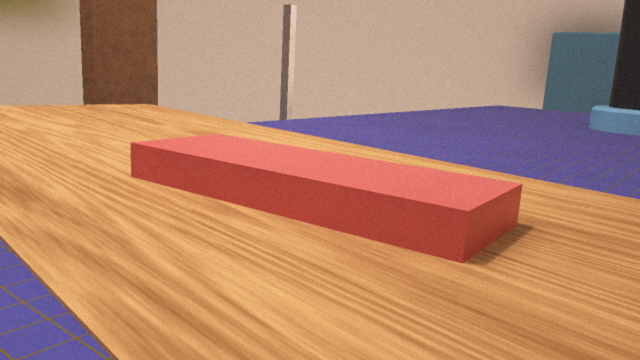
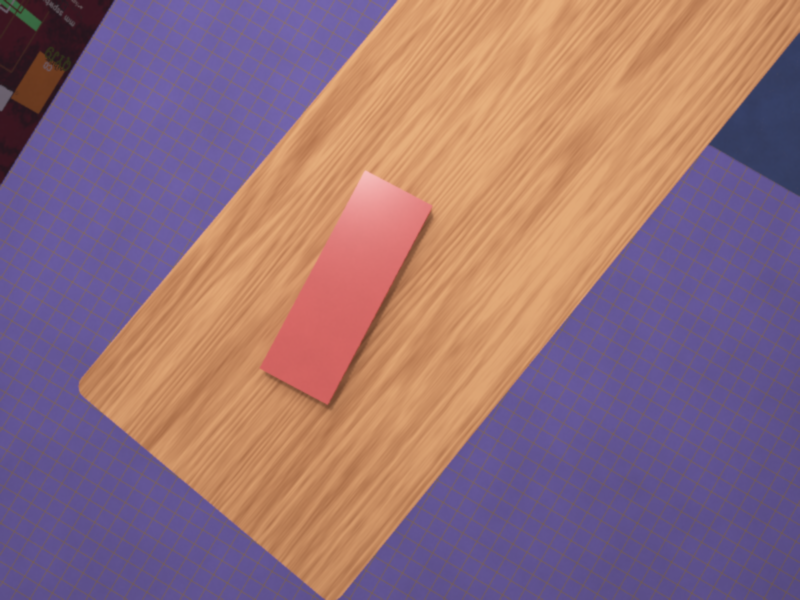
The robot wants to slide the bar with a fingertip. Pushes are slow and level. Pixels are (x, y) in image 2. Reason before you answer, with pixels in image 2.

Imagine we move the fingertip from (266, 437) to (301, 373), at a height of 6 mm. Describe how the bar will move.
Center of mass: (347, 287)
The line of the push goes through the center of mass.
That leaves almost no lever to turn it.
Answer: It slides along with almost no turn.
